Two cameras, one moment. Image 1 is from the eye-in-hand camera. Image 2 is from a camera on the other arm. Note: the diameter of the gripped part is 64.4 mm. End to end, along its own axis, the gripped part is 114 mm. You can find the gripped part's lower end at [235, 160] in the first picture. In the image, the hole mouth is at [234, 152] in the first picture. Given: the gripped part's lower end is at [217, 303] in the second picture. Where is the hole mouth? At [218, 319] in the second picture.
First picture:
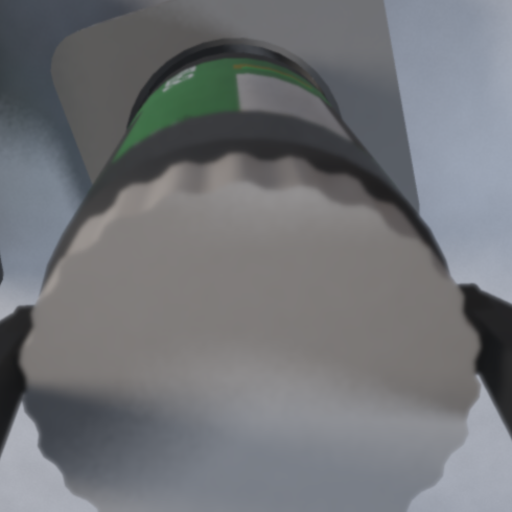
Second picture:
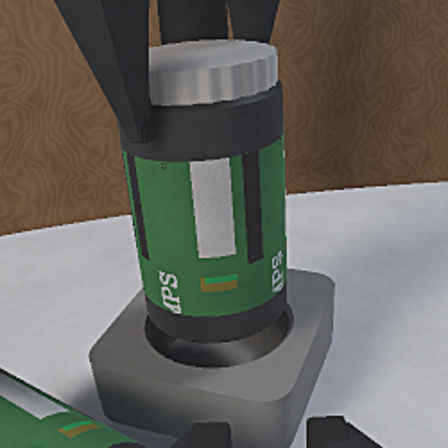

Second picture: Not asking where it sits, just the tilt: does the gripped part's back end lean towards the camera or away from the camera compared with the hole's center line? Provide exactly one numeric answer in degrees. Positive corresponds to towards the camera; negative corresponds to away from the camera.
0
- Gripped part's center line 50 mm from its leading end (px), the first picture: [238, 221]
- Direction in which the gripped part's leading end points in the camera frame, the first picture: [0.02, -0.38, 0.92]
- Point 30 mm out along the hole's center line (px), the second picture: [214, 264]
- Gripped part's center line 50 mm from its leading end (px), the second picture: [208, 204]
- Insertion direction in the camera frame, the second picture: [0.05, 0.78, 0.63]
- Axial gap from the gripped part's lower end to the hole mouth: 9.4 mm
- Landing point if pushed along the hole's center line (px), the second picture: [218, 319]
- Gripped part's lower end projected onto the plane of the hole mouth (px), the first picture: [234, 152]
